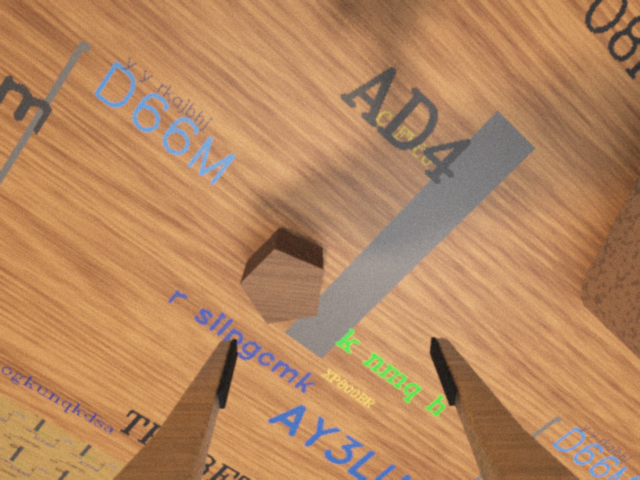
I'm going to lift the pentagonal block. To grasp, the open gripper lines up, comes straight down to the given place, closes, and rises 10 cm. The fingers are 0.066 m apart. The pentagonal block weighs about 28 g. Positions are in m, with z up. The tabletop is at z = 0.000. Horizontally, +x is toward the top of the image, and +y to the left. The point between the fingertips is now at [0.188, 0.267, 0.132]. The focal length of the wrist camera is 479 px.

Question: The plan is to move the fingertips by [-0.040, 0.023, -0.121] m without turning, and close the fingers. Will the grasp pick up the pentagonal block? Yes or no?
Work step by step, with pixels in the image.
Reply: Open fingertips: [233, 285] and [342, 284]
Their height above the table: 0.011 m
Way in: clear.
The fingers overlap it by 0.021 m from their tips.
Width at the pads: 0.039 m
Once gripped, the pads press on it about 20° from head-on.
Weight: about 28 g
Center of mass: [285, 276], 0.008 m horizontally from the middle of where it's gripped
The pads can hold that.
Answer: Yes

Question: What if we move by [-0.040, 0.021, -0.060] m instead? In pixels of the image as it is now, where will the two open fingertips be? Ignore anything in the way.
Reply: [217, 345] and [352, 343]

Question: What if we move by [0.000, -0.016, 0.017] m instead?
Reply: [282, 378] and [495, 376]

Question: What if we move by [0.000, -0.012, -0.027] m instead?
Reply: [277, 307] and [444, 305]
